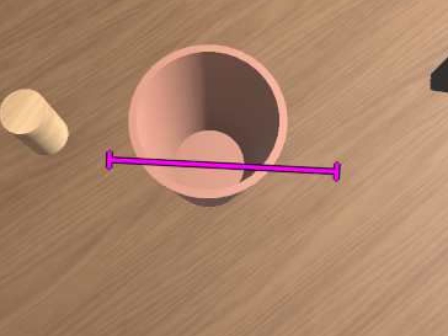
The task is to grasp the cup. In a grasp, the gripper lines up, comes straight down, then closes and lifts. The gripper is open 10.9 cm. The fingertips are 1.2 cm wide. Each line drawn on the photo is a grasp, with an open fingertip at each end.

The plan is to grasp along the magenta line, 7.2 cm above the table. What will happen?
It's held firmly, and lifts cleanly.
